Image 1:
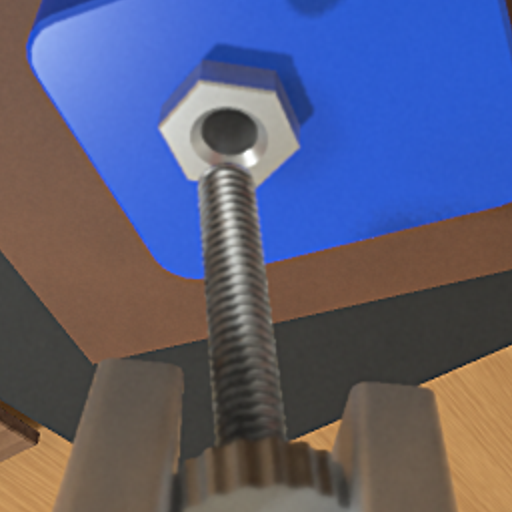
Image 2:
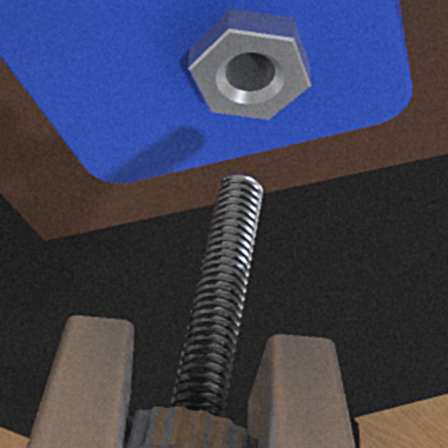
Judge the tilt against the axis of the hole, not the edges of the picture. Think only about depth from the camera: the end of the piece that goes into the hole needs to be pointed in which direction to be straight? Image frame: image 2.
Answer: Toward the camera

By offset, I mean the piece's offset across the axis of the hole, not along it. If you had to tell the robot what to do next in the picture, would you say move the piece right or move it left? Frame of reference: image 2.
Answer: I'd say move it right.

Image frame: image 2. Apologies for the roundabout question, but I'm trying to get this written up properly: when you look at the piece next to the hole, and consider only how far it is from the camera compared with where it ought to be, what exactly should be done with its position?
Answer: Move it closer to the camera

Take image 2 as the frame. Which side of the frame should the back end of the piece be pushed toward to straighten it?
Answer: Right

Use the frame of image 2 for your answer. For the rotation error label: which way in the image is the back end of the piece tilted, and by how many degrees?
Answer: Left, 8°
